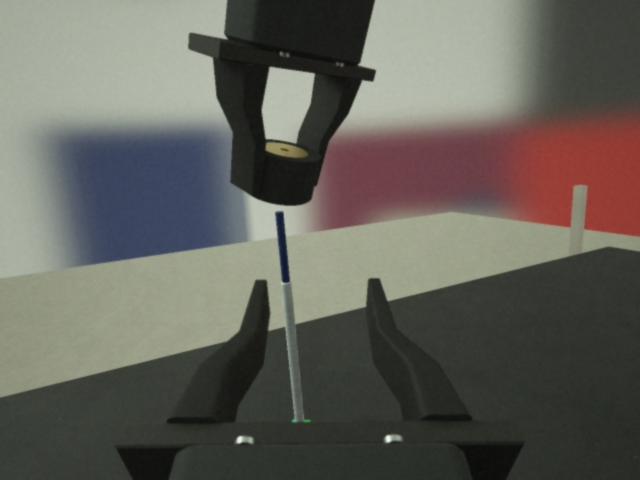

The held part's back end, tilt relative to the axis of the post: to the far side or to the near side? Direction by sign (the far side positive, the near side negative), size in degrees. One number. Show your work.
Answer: If it were straight, the held part would be seen about 81° from end-on
It's seen about 70° from end-on
Its back end leans 81 - 70 = 11° to the near side, so its leading end points to the far side
Final answer: -11
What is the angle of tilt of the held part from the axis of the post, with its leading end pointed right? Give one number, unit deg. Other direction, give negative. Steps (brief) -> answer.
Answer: Leading end at (277, 192)
20 mm back along its center line: (284, 153)
If it were straight, that would be at (273, 151)
The difference has a component of 10.3 px right
At about 2.07 px/mm, that's 10.3 / 2.07 = 5.0 mm
Its back end leans asin(5.0 / 20) = 14° that way, so its leading end points left
Final answer: -14
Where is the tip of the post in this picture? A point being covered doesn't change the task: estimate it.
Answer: (279, 211)
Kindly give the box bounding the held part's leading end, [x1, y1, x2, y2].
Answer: [242, 179, 311, 206]
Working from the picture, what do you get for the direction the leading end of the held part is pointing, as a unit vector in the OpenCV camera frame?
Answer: [-0.20, 0.88, 0.44]
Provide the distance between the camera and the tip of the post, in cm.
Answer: 20.3 cm
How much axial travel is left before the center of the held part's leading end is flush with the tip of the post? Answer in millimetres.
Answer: 10.2 mm
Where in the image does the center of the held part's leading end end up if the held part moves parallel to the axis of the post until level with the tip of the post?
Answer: (279, 211)
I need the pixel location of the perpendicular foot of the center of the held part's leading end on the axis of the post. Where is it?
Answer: (277, 192)
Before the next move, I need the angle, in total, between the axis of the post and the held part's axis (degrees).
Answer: 19 degrees
